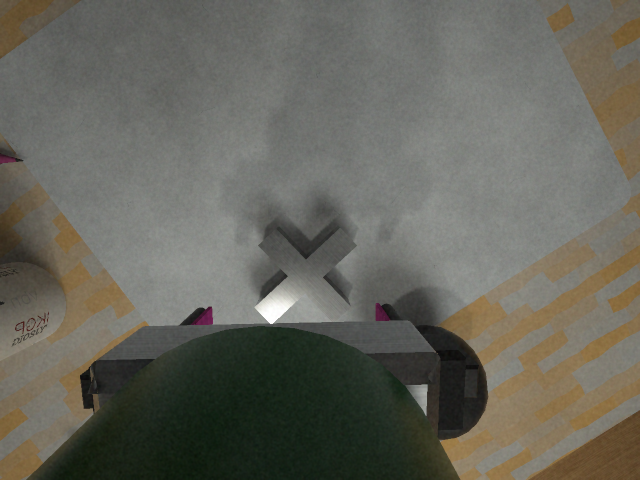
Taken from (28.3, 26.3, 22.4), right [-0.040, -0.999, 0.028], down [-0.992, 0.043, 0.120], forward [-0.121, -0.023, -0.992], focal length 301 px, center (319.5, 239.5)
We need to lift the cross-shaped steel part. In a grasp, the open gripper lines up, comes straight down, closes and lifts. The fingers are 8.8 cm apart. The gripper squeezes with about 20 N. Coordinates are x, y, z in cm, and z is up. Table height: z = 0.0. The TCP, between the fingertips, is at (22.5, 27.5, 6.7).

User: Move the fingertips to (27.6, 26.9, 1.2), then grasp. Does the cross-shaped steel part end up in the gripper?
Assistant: No.
